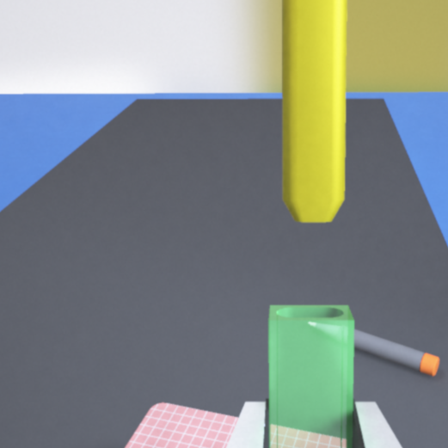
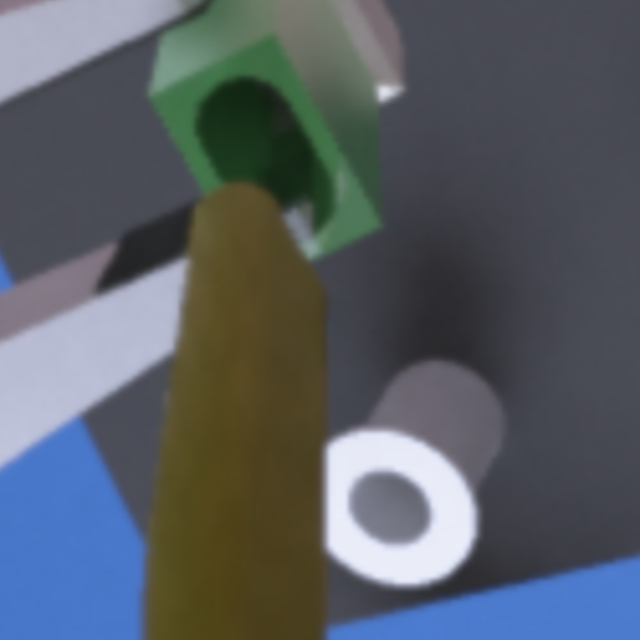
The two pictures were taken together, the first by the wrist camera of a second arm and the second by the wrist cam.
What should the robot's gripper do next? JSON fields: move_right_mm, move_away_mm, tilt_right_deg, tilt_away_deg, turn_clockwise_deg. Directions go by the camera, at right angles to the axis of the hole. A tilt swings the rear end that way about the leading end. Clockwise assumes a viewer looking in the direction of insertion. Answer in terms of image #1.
{"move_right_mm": -0.5, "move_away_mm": 0.0, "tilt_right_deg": 0, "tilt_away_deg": 0, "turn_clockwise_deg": 0}
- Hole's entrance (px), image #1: (310, 312)
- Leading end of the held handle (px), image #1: (313, 220)
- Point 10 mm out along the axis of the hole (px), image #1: (310, 259)
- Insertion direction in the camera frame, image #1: [0.00, 0.99, 0.12]
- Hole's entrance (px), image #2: (265, 161)
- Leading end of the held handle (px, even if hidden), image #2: (262, 246)
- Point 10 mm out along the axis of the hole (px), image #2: (261, 205)
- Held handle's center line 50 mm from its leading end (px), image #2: (238, 571)
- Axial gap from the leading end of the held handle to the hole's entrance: 17.3 mm
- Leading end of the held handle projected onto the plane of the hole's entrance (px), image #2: (268, 166)
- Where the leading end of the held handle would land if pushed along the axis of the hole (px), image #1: (312, 312)
